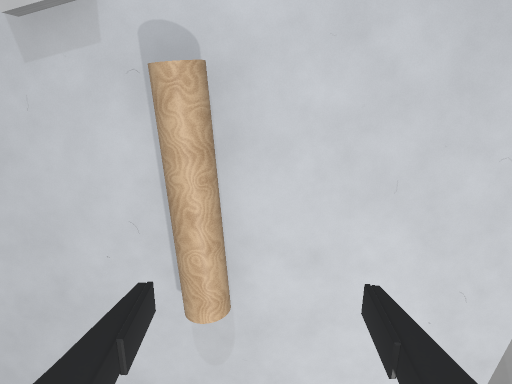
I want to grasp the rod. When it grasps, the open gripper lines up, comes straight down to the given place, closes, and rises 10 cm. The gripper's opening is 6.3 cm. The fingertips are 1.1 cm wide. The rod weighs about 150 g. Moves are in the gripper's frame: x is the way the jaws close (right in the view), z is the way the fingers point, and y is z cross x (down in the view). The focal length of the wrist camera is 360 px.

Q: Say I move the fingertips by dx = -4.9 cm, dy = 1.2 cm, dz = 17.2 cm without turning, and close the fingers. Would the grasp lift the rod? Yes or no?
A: Yes
